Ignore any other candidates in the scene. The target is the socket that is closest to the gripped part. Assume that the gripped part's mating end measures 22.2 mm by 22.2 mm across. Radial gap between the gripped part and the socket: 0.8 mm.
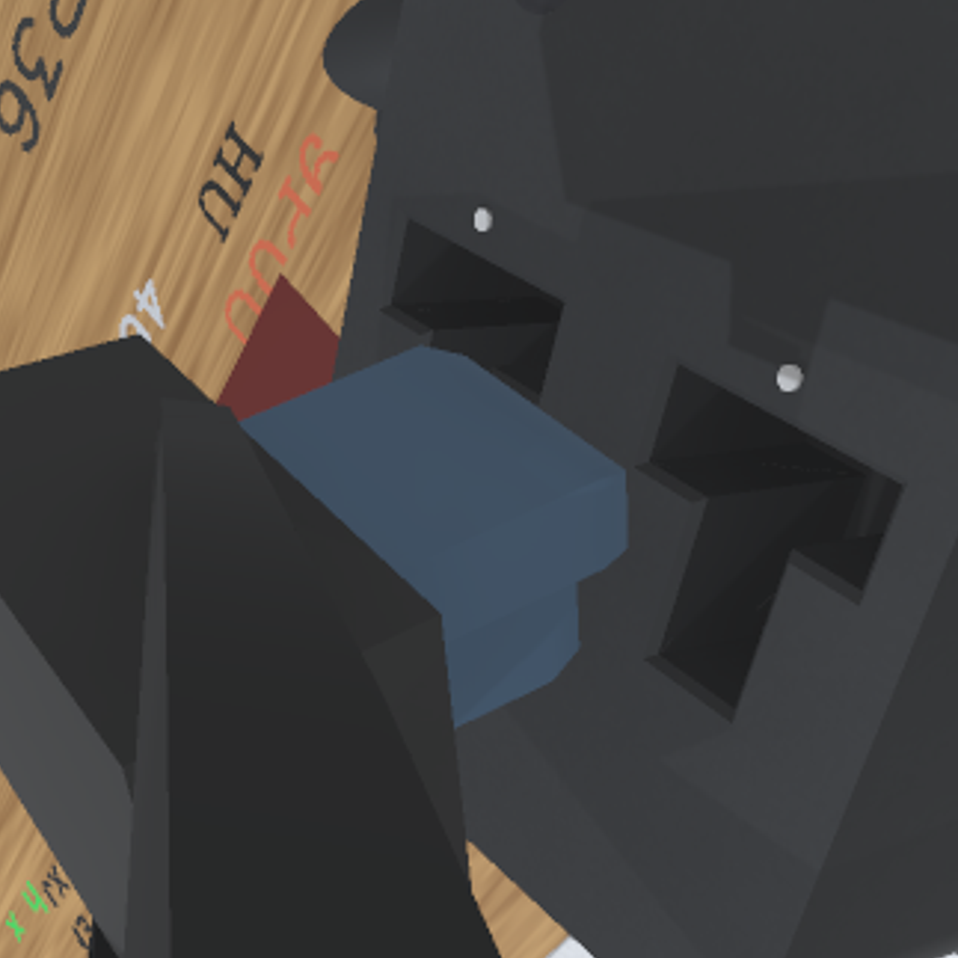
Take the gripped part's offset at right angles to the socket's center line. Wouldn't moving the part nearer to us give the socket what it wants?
No
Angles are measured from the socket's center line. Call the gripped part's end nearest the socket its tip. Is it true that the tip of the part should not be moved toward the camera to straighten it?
Yes
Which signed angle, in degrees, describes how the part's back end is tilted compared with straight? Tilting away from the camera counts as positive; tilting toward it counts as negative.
+15°
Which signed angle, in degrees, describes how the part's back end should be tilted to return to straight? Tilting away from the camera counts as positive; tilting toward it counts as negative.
-15°
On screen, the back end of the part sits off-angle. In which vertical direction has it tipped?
Down
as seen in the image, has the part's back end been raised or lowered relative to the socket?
it's been lowered.
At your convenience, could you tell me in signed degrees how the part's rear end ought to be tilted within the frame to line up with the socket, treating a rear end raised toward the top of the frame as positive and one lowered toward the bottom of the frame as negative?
+15°
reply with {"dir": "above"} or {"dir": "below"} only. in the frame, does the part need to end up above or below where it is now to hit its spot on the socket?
{"dir": "below"}
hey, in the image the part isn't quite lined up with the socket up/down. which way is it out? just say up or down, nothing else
up
